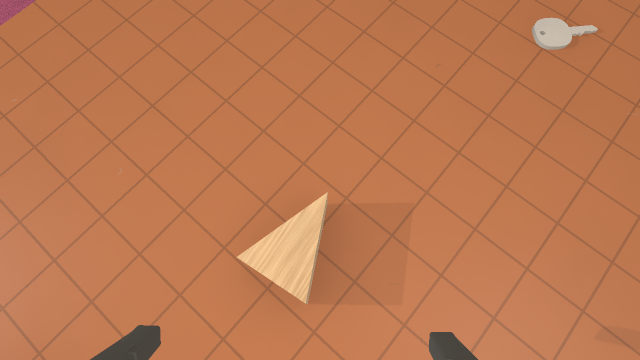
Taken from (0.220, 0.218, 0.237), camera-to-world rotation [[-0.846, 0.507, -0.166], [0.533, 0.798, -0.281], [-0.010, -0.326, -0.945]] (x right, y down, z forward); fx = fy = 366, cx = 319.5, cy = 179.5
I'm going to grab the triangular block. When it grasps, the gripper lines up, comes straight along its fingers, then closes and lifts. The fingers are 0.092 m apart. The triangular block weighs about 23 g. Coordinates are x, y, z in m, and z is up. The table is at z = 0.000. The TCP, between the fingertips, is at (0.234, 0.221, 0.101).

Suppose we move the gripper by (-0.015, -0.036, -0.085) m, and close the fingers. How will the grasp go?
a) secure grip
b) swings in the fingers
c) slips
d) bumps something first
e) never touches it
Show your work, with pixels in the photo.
Open fingertips: (218, 256) and (372, 259)
Their height above the table: 0.016 m
Way in: clear.
The fingers overlap it by 0.013 m from their tips.
Width at the pads: 0.044 m
Once gripped, the pads press on it head-on.
Weight: about 23 g
Center of mass: (292, 252)
The pads can hold that.
Answer: a

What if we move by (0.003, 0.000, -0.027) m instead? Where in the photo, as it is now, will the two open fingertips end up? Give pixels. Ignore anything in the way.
(181, 335) and (404, 340)

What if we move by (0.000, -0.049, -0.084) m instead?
(186, 249) and (339, 252)

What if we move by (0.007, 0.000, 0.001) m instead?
(141, 346) and (414, 353)

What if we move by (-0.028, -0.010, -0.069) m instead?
(254, 279) and (425, 282)

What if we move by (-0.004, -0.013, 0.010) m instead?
(143, 294) and (421, 300)

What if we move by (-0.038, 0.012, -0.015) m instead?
(277, 304) and (513, 309)
